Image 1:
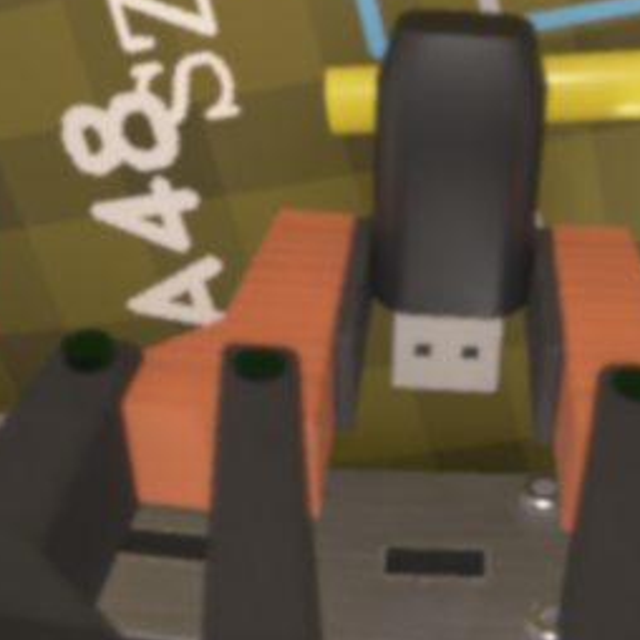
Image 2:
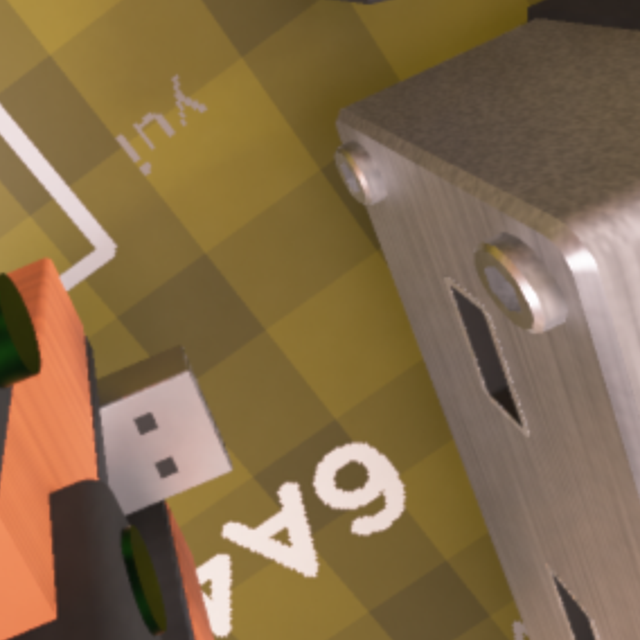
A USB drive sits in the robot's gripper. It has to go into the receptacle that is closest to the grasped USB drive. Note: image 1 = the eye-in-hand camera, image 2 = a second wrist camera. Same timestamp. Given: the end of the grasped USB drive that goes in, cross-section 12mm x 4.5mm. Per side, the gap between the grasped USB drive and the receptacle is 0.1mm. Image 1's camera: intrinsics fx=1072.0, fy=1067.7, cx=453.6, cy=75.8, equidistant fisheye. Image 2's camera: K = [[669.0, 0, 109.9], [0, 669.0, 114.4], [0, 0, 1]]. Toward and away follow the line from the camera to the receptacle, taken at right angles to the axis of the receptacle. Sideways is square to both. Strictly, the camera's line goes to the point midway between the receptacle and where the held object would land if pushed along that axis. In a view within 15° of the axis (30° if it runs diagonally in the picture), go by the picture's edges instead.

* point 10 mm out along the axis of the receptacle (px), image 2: (378, 404)
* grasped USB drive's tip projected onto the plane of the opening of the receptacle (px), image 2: (433, 303)
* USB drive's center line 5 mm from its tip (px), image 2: (159, 426)
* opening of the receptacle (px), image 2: (486, 355)
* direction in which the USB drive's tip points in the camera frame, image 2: [0.92, -0.39, -0.01]
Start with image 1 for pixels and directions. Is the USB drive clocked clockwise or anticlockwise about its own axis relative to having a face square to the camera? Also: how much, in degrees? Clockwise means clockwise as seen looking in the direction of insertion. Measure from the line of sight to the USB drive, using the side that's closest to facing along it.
anticlockwise, 1 degree
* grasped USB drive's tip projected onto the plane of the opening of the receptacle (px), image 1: (442, 519)
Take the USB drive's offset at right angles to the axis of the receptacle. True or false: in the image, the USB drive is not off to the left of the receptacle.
True
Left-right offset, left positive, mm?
-1 mm
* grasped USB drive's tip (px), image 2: (207, 406)
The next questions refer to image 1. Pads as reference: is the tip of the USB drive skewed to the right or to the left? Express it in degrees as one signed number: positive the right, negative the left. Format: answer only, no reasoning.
0
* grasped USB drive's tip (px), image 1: (444, 378)
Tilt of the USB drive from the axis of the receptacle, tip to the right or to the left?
left
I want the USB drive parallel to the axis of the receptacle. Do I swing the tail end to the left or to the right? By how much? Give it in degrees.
left, 2 degrees
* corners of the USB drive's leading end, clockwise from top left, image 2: (180, 342), (222, 438), (234, 471), (190, 370)
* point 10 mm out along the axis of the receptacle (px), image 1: (435, 507)
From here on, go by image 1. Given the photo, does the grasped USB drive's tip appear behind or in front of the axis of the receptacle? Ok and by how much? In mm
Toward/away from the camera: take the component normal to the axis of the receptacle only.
behind, 8 mm
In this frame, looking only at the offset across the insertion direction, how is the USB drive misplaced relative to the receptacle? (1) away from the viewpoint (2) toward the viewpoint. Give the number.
1
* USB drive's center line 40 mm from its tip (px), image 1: (463, 57)
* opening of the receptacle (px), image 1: (435, 562)
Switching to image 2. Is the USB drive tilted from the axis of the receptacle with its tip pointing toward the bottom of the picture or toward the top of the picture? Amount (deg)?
down, 1 degree
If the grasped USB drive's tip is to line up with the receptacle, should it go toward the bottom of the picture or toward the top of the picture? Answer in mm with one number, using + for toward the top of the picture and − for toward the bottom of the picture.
-6
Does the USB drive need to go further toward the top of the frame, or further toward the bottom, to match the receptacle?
Further toward the bottom
